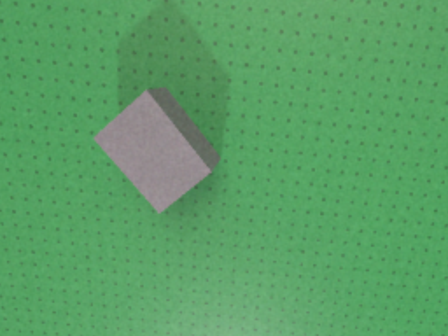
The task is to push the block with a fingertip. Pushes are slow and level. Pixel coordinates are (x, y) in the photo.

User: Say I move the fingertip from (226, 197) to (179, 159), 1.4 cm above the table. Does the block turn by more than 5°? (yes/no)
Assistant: no
